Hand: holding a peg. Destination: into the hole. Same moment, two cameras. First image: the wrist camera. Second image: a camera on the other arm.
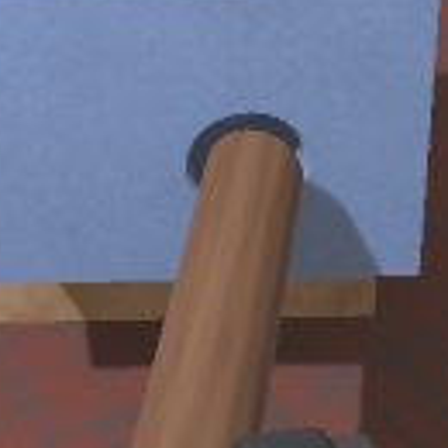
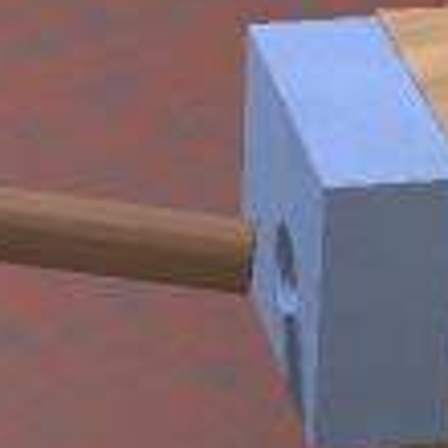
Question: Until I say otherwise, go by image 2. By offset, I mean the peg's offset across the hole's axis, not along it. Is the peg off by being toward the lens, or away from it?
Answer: Toward the lens, 1 mm.
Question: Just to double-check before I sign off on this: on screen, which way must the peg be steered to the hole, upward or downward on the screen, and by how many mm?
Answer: Downward, 2 mm
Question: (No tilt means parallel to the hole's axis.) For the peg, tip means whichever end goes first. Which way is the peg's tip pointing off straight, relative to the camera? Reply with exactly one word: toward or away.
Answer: toward
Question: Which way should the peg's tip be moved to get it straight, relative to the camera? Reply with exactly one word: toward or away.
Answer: away
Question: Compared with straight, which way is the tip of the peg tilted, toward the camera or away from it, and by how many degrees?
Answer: Toward the camera, 13°
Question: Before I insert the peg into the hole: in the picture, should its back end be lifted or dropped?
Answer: Dropped
